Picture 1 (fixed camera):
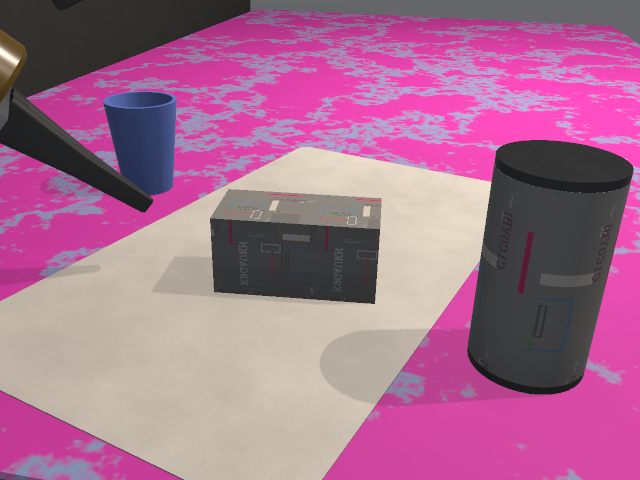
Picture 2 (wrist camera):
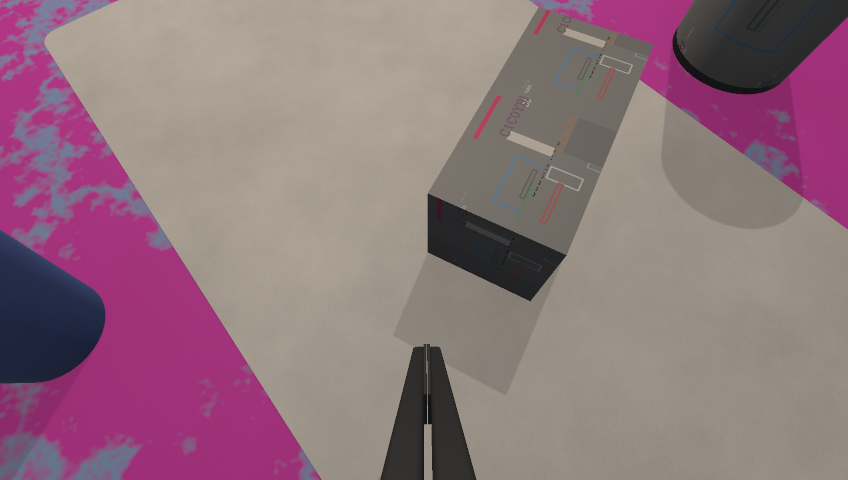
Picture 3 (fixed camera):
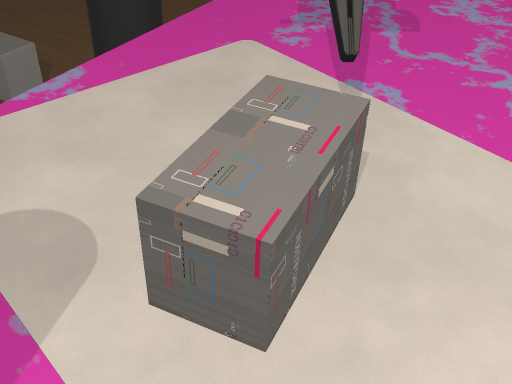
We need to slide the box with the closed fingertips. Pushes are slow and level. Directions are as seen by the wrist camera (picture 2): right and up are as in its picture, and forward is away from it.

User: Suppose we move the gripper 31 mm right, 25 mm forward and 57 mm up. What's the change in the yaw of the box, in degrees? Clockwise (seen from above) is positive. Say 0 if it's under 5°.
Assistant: 0
